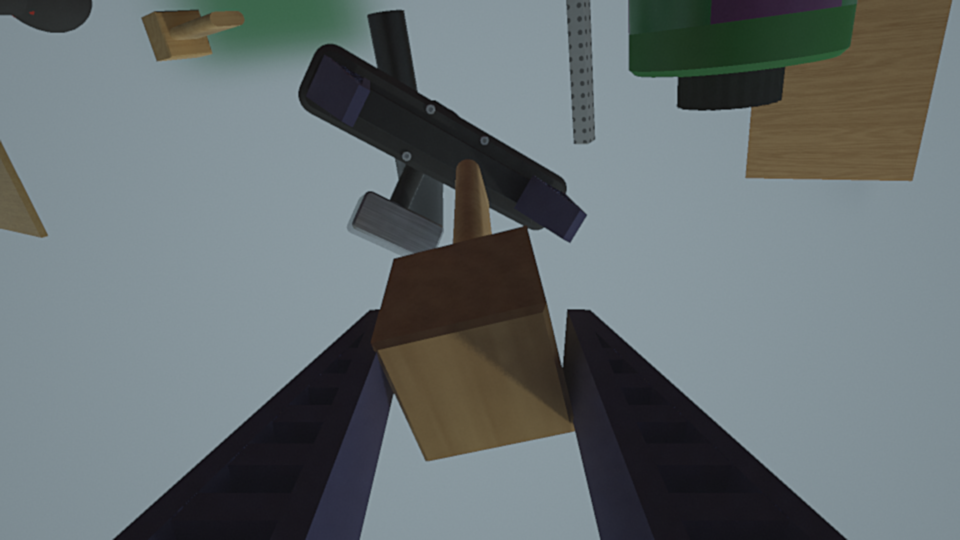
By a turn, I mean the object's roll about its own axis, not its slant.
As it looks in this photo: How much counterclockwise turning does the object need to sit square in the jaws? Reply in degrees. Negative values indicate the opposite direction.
-15

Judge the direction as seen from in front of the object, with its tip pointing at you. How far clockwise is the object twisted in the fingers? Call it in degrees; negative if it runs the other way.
+15

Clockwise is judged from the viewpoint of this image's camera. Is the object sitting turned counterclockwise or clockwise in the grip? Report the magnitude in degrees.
counterclockwise, 15°
